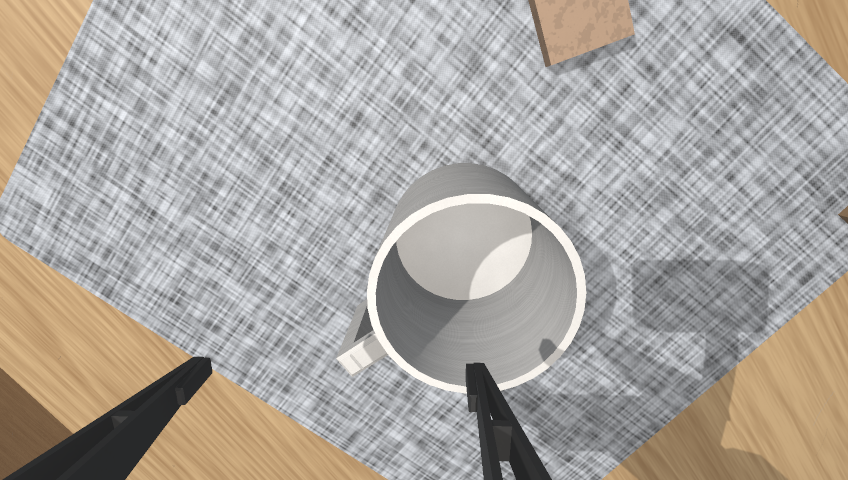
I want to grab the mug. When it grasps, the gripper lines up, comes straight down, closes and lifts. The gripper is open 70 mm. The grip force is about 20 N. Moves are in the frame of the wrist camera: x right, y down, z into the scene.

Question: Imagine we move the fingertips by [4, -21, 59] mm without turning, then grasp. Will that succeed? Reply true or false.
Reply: true
